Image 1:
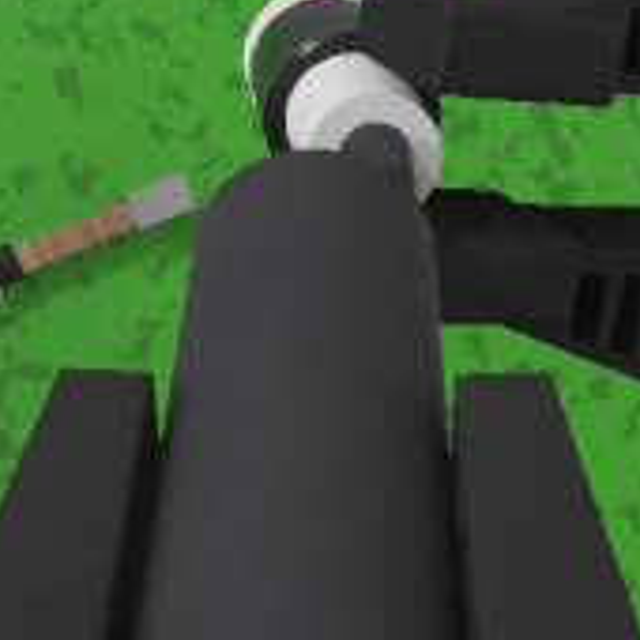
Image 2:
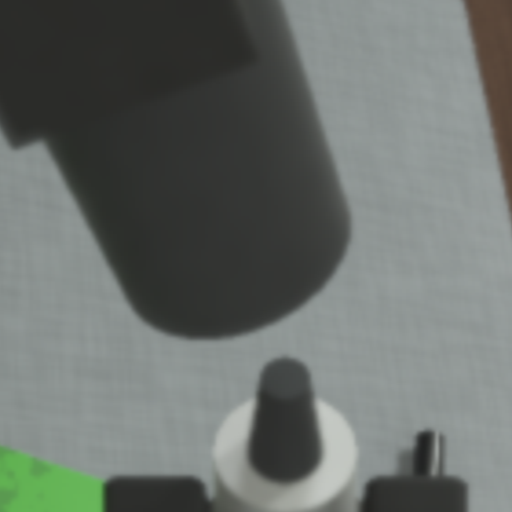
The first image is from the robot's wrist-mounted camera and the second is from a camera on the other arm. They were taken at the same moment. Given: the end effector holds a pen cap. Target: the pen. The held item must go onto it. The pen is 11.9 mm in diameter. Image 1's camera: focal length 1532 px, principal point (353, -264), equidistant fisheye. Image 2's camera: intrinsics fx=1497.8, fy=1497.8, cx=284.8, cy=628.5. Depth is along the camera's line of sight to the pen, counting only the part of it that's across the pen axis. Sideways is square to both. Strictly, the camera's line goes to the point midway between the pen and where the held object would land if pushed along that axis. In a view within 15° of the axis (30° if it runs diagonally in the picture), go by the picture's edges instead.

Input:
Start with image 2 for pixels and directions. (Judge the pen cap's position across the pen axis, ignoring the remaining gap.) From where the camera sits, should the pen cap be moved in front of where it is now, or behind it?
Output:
in front
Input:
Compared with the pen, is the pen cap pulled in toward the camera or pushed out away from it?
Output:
Pushed out
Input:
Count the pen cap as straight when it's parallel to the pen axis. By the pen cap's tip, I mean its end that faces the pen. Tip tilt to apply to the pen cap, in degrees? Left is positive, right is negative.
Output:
+15.7°
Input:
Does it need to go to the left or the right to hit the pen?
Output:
right
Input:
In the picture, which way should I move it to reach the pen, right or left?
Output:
right
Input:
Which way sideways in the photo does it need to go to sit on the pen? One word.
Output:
right
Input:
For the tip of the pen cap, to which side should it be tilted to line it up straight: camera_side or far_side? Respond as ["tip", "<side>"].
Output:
["tip", "far_side"]
